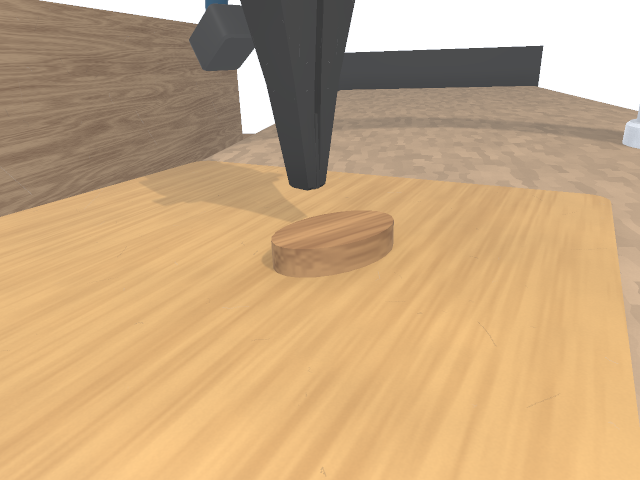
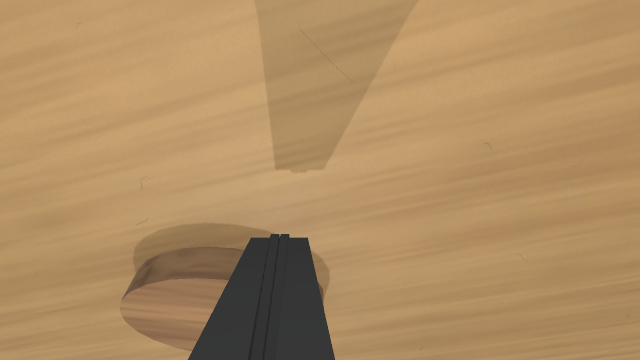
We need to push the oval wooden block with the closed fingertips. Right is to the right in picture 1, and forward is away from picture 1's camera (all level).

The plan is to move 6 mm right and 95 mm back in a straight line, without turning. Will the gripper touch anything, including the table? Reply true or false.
false
